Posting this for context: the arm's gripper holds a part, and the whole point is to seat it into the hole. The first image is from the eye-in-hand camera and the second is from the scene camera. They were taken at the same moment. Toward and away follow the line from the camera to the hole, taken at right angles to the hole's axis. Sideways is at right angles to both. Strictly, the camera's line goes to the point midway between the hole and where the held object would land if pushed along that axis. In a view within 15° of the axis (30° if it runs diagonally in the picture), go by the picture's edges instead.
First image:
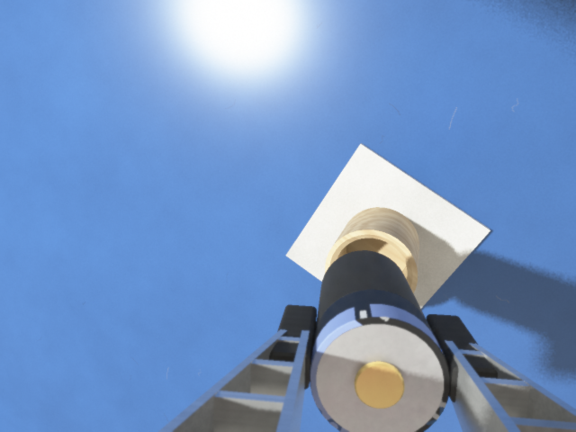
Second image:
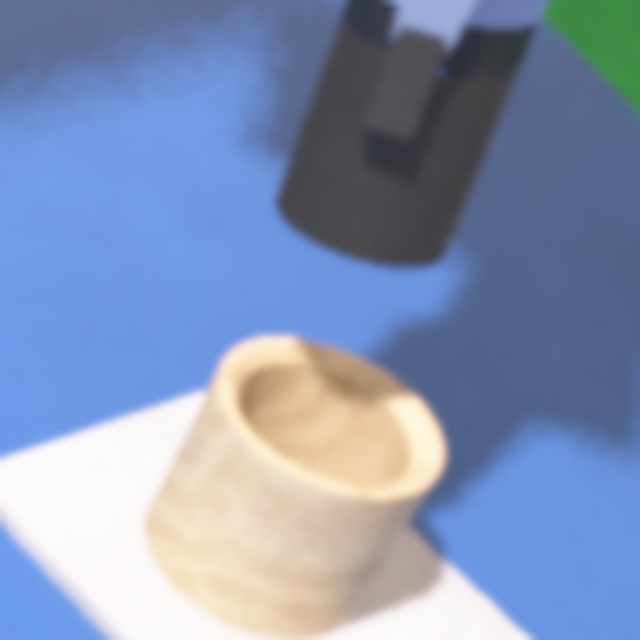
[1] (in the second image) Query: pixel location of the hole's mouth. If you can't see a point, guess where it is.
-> [329, 415]
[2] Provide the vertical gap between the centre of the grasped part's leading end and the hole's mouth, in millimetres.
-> 36
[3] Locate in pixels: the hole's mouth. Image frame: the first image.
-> [369, 273]
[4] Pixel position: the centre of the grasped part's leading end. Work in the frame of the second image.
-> [359, 227]
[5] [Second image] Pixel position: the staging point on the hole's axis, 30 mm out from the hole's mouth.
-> [400, 288]
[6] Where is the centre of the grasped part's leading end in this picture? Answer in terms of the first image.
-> [363, 291]
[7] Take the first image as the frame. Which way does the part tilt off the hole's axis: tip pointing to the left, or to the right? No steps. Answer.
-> Left
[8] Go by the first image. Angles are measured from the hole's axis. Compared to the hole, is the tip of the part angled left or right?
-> Left.
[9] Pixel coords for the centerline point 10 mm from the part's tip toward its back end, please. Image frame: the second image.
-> [379, 174]
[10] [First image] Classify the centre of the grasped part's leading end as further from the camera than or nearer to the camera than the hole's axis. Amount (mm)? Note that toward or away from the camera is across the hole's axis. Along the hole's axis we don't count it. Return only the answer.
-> 10 mm nearer
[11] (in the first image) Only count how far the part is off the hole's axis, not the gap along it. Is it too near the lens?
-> Yes
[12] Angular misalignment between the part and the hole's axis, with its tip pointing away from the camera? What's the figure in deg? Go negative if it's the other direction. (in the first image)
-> 8
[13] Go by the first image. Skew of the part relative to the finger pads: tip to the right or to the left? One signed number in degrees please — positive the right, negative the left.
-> 0
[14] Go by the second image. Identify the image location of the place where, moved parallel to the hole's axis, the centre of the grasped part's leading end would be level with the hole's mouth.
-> [275, 382]
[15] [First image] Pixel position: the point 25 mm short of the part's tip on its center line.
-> [369, 326]
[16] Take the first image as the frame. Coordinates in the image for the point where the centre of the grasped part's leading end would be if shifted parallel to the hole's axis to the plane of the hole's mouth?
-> [376, 252]
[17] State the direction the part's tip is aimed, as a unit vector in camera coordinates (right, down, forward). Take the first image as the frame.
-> [0.12, -0.17, 0.98]
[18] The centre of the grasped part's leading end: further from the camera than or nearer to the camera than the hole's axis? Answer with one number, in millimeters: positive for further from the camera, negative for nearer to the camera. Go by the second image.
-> 2
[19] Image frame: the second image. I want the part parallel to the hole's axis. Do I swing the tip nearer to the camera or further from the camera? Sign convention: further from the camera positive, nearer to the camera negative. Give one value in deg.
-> 10
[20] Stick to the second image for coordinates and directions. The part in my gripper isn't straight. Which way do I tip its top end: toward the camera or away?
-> Toward the camera.
